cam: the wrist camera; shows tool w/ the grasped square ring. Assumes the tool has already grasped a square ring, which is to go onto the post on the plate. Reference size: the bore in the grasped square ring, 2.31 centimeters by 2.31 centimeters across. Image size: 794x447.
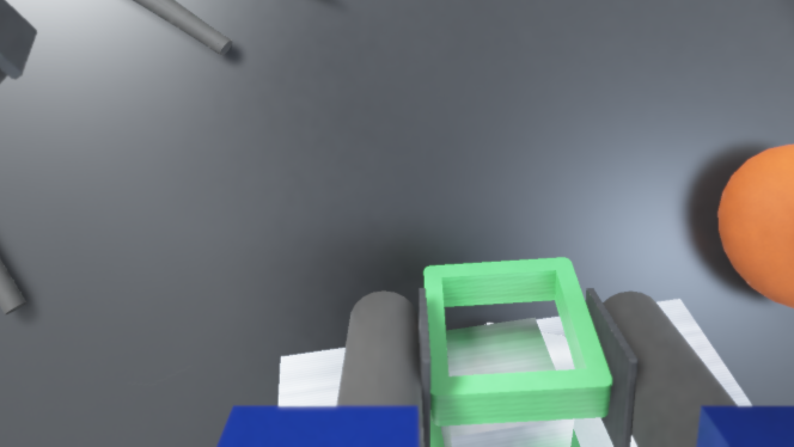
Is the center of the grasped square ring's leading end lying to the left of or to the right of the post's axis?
right
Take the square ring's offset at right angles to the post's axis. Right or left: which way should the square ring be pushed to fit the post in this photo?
It should be pushed to the left.
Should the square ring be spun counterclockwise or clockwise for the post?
Counterclockwise
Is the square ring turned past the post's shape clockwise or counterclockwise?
clockwise
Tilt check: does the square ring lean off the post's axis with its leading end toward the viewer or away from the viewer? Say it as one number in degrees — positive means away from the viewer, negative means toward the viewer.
-2
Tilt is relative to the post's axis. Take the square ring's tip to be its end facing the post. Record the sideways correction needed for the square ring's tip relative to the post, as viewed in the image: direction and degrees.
Left, 2°
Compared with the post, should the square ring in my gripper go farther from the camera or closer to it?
It should go closer to the camera.
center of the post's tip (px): (497, 371)
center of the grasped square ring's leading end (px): (507, 349)
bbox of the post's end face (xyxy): [430, 317, 574, 437]
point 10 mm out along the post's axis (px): (498, 337)
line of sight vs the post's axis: 36°
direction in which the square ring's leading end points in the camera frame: [0.09, 0.88, 0.47]
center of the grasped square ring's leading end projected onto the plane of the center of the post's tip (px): (506, 368)
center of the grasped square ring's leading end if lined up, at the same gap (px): (497, 353)
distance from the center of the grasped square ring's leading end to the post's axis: 2 mm
